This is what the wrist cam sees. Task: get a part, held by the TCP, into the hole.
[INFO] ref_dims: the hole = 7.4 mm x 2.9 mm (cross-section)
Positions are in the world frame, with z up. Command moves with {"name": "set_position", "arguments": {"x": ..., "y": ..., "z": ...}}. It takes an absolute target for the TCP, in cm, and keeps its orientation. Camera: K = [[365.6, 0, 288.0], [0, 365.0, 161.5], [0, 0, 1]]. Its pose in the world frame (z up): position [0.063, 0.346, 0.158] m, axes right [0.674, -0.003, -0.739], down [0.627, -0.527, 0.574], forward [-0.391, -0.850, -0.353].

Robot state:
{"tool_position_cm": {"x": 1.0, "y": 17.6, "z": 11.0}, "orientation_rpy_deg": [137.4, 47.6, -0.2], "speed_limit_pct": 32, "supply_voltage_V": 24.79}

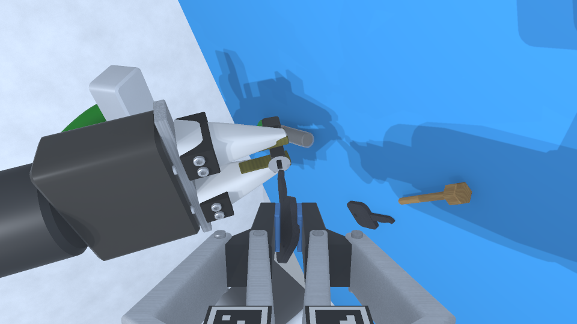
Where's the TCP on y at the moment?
17.6 cm
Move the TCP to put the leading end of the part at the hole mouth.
{"name": "set_position", "arguments": {"x": 0.5, "y": 17.3, "z": 10.7}}
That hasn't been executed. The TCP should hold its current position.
{"name": "set_position", "arguments": {"x": 1.0, "y": 17.6, "z": 11.0}}
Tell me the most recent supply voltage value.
24.79 V
